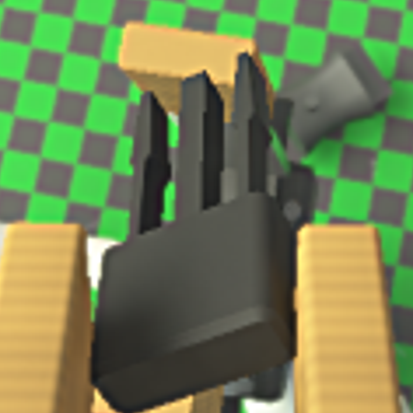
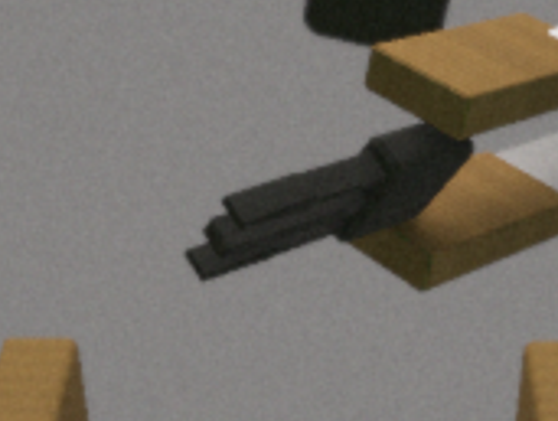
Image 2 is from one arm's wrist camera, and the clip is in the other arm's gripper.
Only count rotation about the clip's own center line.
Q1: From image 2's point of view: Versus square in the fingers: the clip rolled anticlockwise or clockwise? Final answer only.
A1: clockwise

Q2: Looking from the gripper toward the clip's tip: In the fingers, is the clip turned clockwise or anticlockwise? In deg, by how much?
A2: anticlockwise, 26.5 deg

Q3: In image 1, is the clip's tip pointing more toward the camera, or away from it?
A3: away
